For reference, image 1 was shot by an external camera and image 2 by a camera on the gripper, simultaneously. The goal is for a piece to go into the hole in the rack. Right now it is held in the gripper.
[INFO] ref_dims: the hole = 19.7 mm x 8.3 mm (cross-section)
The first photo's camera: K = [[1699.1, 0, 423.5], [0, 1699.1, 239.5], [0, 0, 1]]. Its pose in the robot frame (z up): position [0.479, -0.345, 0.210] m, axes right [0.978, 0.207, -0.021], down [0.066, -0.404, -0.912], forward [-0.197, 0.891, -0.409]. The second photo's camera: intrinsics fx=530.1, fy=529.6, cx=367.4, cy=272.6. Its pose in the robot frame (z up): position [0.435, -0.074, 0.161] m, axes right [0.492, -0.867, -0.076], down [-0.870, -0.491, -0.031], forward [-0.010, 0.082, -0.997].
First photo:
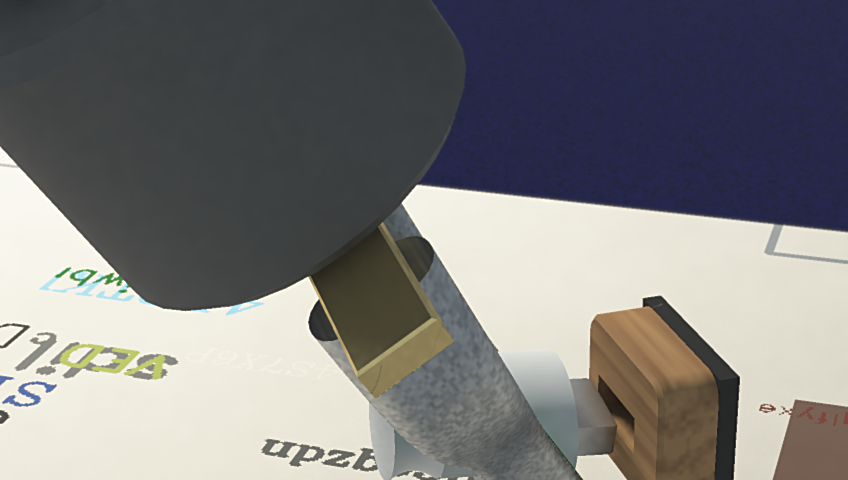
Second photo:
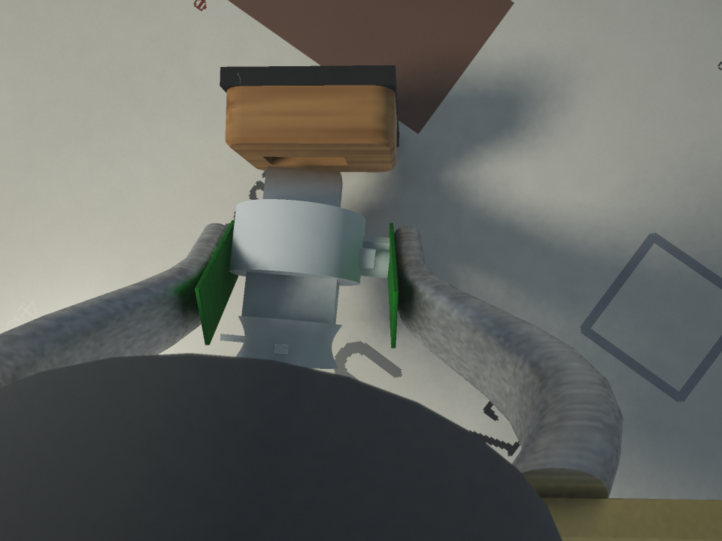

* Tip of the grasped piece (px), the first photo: (601, 415)
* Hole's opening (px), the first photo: (615, 413)
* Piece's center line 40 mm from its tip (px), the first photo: (414, 425)
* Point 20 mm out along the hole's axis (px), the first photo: (524, 428)
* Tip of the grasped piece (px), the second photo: (305, 173)
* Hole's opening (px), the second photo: (306, 161)
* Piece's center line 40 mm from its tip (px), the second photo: (289, 335)
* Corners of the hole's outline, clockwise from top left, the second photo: (262, 156), (343, 157), (347, 165), (271, 164)
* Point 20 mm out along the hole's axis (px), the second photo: (304, 241)
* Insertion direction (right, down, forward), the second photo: [0.02, -1.00, 0.03]
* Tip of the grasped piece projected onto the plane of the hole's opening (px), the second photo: (306, 161)
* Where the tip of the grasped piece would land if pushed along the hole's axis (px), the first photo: (615, 413)
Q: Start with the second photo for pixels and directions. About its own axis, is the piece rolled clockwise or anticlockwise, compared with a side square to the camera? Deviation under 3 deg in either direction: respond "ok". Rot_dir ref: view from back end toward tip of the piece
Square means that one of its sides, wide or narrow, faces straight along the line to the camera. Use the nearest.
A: Anticlockwise
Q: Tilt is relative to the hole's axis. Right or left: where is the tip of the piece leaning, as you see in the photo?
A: right
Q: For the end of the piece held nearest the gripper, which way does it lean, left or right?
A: left
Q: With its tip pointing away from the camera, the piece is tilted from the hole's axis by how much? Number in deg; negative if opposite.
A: 5
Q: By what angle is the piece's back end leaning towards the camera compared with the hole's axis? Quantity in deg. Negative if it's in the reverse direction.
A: 5
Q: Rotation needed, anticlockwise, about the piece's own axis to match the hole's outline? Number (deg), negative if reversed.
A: 4
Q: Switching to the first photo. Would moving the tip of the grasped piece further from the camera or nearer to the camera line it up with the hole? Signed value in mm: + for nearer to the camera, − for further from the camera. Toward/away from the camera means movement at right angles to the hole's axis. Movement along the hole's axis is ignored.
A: 0.1
